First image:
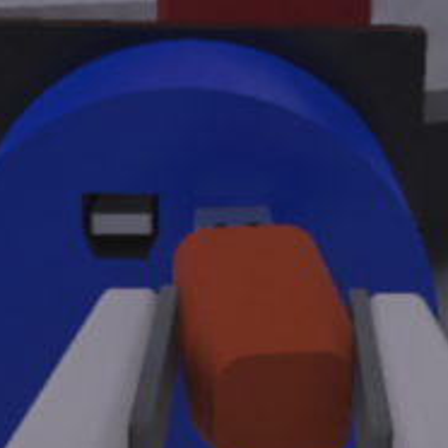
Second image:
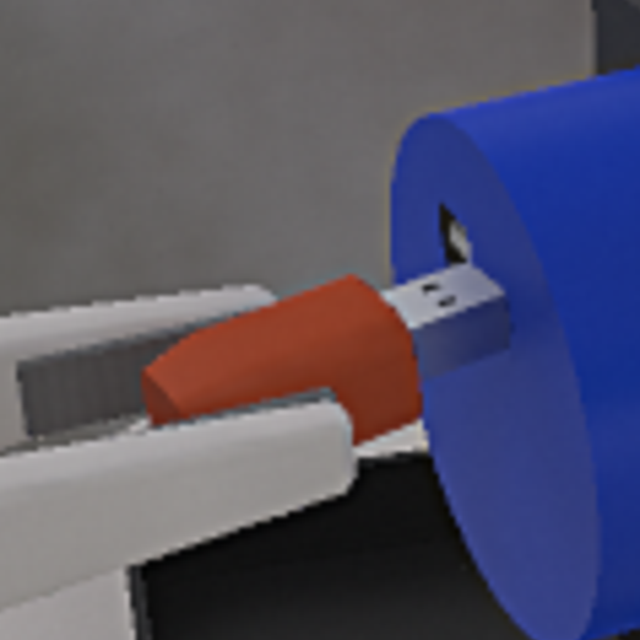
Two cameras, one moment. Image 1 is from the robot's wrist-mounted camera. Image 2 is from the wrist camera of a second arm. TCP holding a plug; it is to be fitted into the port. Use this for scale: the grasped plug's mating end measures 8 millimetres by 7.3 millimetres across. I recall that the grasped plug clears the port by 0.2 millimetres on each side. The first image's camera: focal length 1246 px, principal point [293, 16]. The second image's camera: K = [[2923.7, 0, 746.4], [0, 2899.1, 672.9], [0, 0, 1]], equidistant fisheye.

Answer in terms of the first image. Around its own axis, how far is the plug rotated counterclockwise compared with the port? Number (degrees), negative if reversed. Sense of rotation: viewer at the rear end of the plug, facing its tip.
0
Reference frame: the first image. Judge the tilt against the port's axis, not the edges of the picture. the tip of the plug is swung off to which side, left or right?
left
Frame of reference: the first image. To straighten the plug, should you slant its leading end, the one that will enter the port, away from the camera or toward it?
away
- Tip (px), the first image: [229, 237]
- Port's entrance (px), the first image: [120, 226]
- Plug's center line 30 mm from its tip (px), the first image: [271, 372]
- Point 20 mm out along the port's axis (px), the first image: [102, 298]
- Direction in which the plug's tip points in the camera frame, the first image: [-0.17, -0.23, 0.96]
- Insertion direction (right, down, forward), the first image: [-0.05, -0.18, 0.98]
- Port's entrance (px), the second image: [454, 246]
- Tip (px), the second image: [492, 306]
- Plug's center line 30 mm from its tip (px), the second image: [224, 408]
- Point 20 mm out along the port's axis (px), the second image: [272, 291]
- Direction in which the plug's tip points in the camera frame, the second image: [0.84, -0.38, 0.40]
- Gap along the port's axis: 0.6 mm
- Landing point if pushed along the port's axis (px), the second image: [498, 305]
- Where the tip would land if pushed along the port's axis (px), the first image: [229, 235]
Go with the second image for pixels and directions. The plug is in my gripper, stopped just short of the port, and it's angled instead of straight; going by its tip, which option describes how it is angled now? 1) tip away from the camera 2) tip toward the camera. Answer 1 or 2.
1
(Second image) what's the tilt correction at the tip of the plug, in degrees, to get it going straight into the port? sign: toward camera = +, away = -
+5°
